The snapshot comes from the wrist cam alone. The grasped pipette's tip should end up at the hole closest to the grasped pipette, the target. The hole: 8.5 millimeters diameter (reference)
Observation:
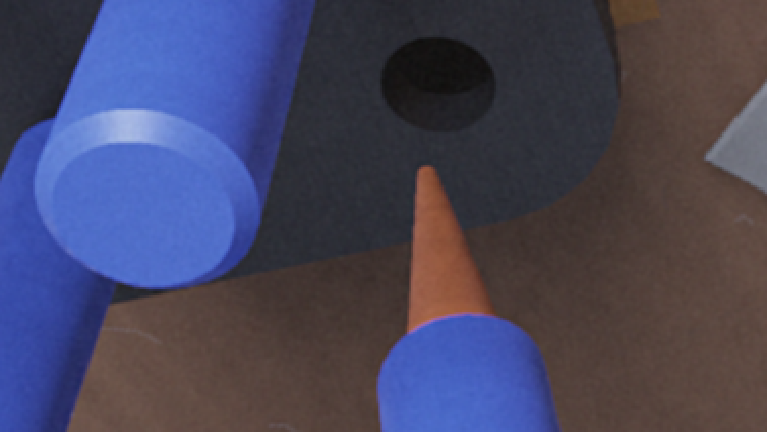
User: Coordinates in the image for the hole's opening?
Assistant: (438, 85)
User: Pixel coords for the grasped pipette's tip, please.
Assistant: (427, 174)
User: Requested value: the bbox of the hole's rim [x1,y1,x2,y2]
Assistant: [380, 36, 495, 132]
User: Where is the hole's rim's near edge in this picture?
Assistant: (445, 37)
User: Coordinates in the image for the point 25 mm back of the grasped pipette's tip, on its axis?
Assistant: (461, 377)
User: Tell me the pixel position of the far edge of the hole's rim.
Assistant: (431, 131)
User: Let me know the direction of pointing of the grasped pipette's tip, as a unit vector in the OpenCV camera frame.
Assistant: [-0.13, -0.49, 0.86]
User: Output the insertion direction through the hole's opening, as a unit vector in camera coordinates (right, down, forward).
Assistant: [0.04, -0.59, 0.81]
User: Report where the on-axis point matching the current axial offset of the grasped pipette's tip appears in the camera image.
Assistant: (430, 137)
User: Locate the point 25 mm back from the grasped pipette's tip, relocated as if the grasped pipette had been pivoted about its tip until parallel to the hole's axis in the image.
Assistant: (391, 415)
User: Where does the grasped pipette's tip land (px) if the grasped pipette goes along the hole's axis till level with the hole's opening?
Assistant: (435, 121)
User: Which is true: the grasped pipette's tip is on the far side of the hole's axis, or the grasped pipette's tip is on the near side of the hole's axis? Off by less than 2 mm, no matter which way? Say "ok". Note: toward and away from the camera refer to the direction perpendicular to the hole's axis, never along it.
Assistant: far side
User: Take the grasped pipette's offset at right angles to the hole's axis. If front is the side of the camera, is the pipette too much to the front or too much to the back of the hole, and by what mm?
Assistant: Too much to the back, 3 mm.
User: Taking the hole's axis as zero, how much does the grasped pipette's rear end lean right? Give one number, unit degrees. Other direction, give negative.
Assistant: 9
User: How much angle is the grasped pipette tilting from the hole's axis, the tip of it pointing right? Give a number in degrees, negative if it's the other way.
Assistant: -9
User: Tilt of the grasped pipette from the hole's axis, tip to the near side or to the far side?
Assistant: far side
